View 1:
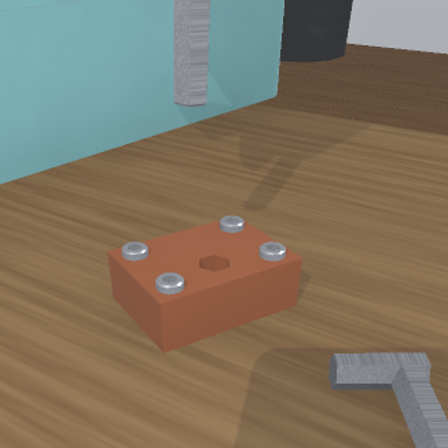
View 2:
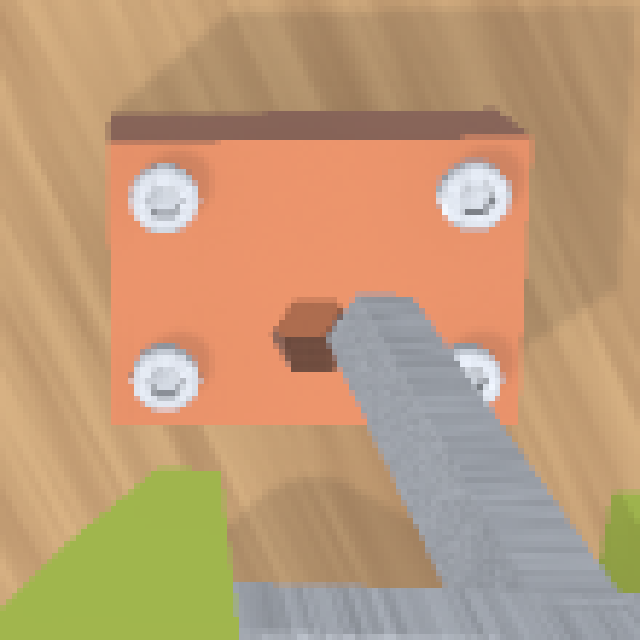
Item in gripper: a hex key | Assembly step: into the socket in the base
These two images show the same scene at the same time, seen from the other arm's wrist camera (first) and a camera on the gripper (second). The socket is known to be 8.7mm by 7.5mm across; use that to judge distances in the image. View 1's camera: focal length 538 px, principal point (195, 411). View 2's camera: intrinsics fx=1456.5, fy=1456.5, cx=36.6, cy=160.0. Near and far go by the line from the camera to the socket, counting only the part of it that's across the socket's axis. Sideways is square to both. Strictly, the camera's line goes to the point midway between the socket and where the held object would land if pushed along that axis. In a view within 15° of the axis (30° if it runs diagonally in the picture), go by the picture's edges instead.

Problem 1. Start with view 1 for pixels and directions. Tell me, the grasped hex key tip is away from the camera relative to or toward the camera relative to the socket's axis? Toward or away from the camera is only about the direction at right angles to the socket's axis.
Away
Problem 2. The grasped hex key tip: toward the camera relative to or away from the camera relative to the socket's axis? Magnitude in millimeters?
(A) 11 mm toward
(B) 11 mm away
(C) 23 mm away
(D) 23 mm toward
B
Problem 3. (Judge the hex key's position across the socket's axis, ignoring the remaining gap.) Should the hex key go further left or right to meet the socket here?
right
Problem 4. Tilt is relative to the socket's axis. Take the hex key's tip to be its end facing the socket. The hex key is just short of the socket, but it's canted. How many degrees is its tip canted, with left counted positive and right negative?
+2.0°
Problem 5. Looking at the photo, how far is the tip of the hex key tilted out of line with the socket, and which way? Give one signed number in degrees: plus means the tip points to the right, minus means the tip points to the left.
-2.0°
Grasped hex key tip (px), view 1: (190, 102)
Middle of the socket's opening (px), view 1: (214, 263)
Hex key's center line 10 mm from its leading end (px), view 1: (191, 49)
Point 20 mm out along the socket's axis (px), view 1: (215, 182)
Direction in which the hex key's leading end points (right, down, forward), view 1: [-0.02, 0.74, 0.68]
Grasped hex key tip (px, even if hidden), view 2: (379, 337)
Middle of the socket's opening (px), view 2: (314, 336)
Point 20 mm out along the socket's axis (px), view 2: (341, 415)
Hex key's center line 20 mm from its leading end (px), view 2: (443, 448)
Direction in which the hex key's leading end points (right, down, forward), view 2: [0.03, -0.23, 0.97]
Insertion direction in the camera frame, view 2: [0.07, -0.23, 0.97]
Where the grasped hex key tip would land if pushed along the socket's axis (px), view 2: (324, 219)
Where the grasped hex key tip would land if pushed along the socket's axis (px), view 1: (192, 243)
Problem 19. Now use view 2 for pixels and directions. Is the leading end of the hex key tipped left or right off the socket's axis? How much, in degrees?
Left, 2.1 degrees
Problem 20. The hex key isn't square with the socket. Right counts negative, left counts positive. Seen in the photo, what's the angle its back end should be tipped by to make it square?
2.1°
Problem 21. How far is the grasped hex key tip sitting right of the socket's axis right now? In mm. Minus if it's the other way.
+5
